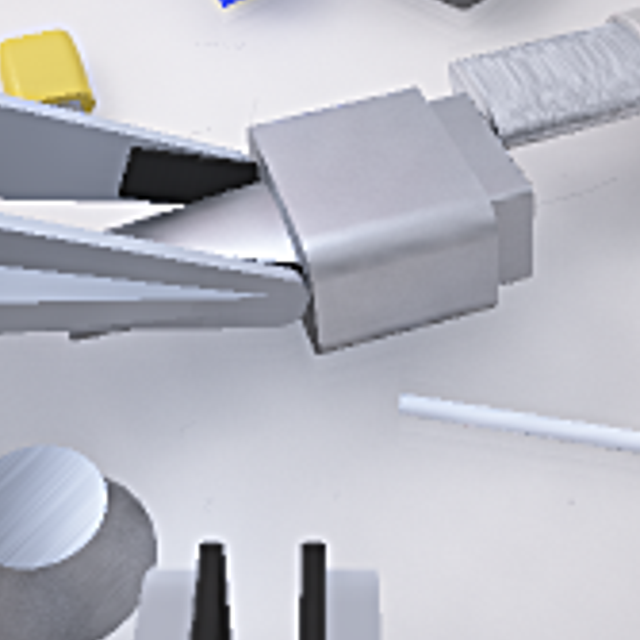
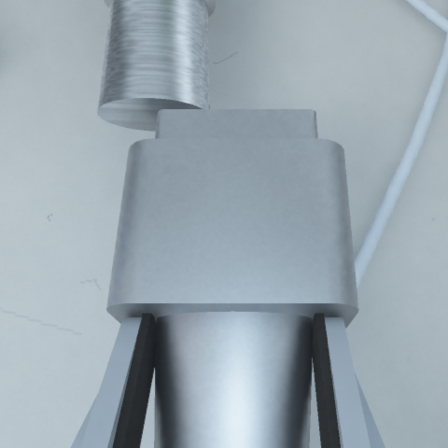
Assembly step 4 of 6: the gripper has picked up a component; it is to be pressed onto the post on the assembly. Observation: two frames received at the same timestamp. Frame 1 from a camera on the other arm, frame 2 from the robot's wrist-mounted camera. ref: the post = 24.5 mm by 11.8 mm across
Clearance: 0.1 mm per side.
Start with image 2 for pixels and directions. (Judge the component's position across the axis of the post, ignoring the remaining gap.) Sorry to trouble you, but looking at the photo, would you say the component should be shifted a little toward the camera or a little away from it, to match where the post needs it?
toward
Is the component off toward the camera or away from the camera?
away from the camera
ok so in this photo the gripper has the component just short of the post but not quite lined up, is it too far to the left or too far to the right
too far to the right
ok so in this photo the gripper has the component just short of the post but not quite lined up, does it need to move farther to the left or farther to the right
farther to the left
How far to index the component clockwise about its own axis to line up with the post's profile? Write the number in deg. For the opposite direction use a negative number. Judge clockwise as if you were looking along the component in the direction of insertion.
8
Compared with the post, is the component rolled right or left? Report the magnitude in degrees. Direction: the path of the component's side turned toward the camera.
8° left
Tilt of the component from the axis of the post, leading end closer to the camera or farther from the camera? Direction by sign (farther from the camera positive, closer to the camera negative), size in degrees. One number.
-2
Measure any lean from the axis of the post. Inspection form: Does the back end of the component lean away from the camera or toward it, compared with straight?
The back end leans 2° away from the camera.
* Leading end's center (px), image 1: [498, 182]
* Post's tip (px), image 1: [473, 106]
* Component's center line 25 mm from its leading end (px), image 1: [370, 214]
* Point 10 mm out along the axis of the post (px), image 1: [425, 118]
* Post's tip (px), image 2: [154, 115]
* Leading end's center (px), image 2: [238, 136]
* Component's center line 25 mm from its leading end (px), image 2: [236, 238]
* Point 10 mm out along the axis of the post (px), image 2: [152, 153]
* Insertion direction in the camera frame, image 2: [-0.06, -0.88, 0.47]
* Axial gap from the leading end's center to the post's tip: 3 mm
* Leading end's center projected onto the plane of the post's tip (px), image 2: [238, 124]
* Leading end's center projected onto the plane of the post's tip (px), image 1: [514, 178]
